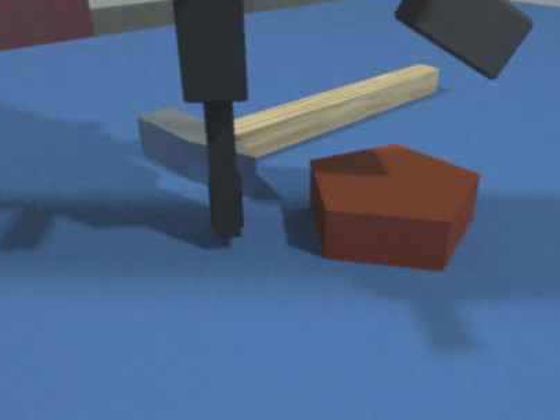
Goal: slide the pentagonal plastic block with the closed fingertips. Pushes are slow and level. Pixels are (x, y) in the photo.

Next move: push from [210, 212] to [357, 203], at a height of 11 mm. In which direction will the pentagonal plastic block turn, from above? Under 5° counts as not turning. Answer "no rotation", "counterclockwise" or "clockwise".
no rotation
